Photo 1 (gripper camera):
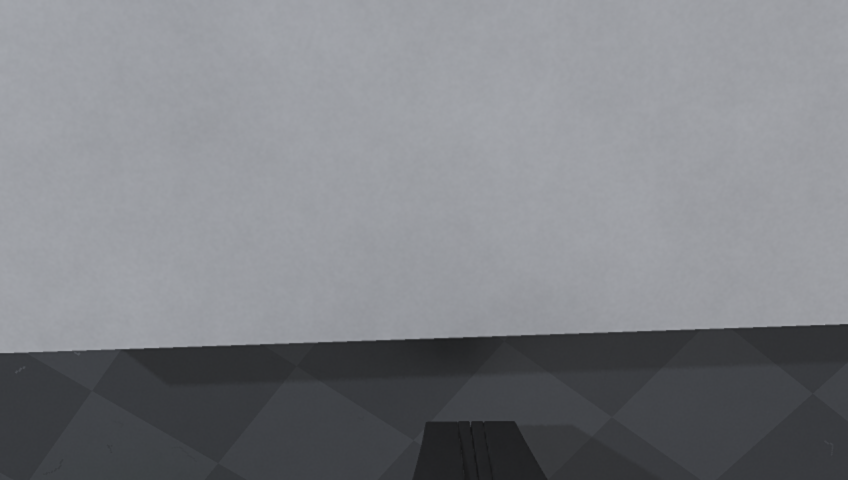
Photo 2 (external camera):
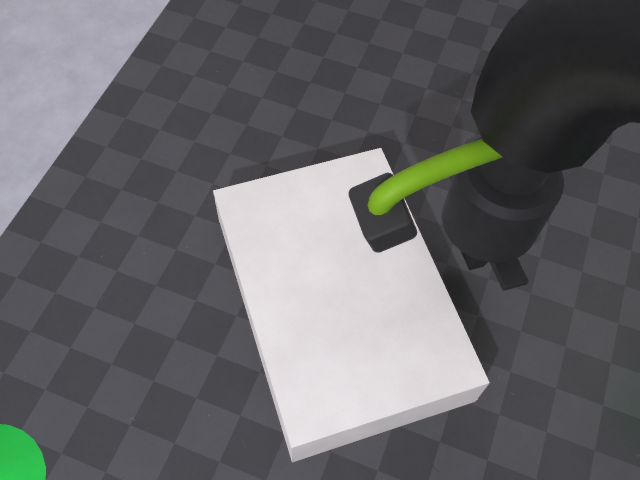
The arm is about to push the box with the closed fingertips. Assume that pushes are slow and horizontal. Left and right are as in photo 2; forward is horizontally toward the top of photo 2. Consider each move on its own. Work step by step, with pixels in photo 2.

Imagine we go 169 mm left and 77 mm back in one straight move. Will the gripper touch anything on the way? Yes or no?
Path of the gripper's tip: (471, 258) to (245, 352)
Height above the table: 20 mm to 20 mm
After 30 mm, a finger hits the box at (439, 275).
Answer: Yes

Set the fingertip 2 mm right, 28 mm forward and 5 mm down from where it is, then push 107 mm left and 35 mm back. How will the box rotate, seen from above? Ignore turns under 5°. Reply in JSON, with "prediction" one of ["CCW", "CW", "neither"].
Center of mass: (340, 292)
Path: (468, 230) to (333, 268)
Looking along the push, its line passes 23 mm right of the center of mass.
Pushing on the right turns it counterclockwise.
Answer: {"prediction": "CCW"}

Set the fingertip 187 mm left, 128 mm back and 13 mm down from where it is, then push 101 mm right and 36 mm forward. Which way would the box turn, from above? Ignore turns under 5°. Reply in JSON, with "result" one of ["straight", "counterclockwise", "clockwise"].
Center of mass: (340, 292)
Path: (216, 429) to (362, 379)
Looking along the push, its line passes 63 mm right of the center of mass.
Pushing on the right turns it counterclockwise.
Answer: {"result": "counterclockwise"}

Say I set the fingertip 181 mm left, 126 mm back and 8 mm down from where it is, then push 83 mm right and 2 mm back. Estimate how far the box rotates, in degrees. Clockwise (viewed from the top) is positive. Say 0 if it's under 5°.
Center of mass: (340, 292)
Path: (223, 425) to (345, 429)
Looking along the push, its line passes 98 mm right of the center of mass.
Pushing on the right turns it counterclockwise.
Answer: -20

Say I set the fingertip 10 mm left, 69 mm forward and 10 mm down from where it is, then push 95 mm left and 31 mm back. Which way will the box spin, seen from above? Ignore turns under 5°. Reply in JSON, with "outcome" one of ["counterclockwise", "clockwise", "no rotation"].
Center of mass: (340, 292)
Path: (447, 190) to (332, 221)
Looking along the push, its line passes 66 mm right of the center of mass.
Pushing on the right turns it counterclockwise.
Answer: {"outcome": "counterclockwise"}
